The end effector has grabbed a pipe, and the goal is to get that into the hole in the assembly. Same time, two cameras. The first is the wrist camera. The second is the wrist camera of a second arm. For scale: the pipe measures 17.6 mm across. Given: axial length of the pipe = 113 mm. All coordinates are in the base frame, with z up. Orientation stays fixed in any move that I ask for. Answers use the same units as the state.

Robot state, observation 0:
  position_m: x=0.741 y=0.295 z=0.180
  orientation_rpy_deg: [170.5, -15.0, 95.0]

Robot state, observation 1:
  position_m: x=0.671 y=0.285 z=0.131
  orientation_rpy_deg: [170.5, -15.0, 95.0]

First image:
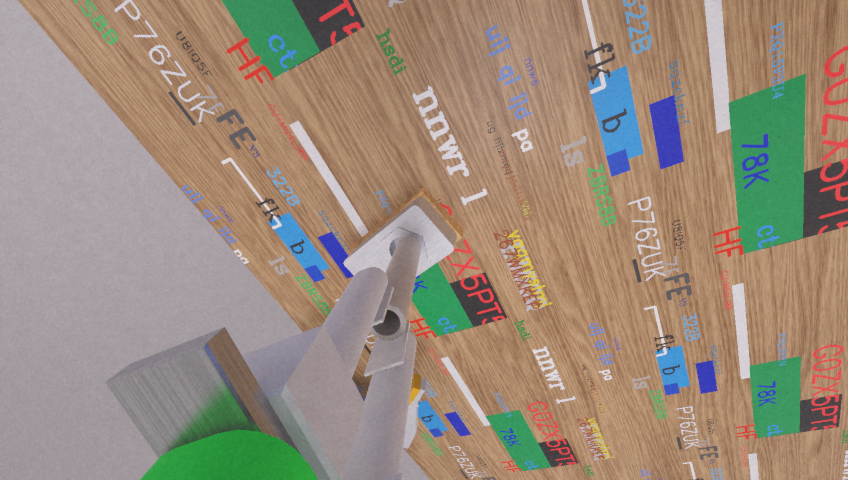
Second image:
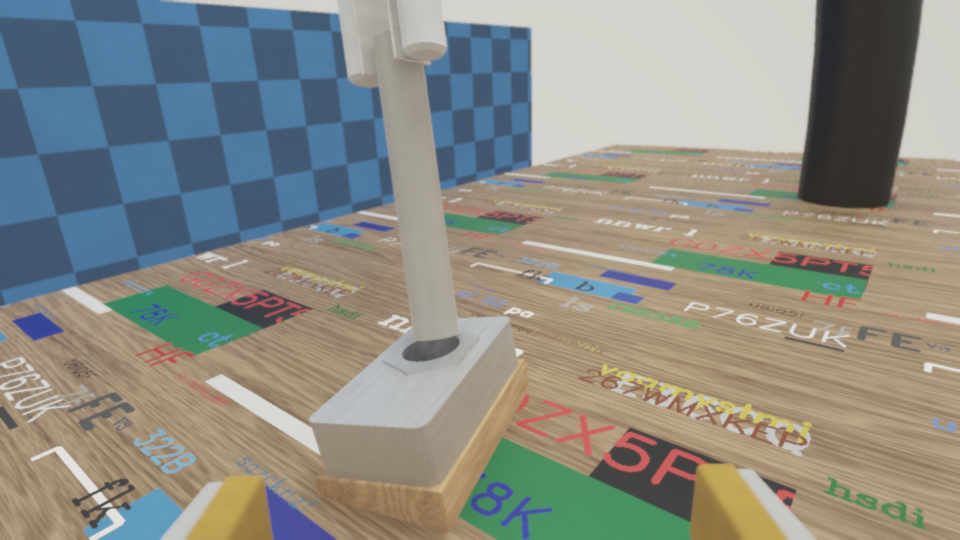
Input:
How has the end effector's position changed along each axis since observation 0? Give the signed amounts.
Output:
x=-0.070 y=-0.010 z=-0.049
